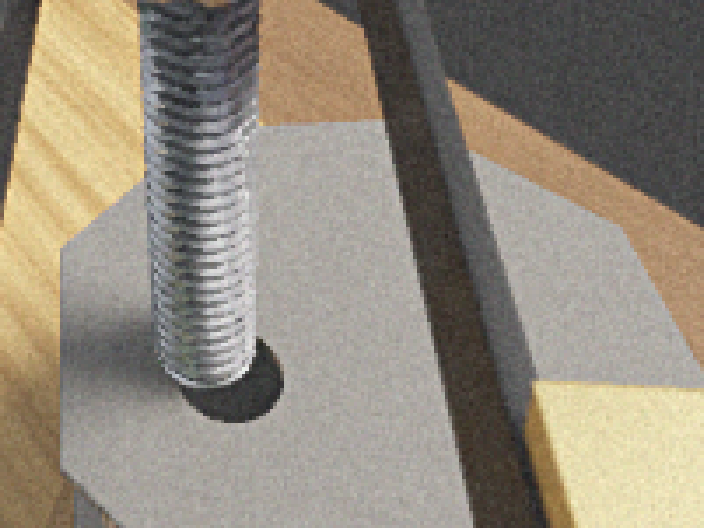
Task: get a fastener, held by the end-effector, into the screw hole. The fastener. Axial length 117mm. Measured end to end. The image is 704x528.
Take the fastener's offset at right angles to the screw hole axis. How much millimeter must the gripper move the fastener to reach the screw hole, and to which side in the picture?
4.9 mm to the right
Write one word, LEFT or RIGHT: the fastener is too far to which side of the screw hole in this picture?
LEFT
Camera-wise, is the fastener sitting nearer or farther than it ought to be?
farther
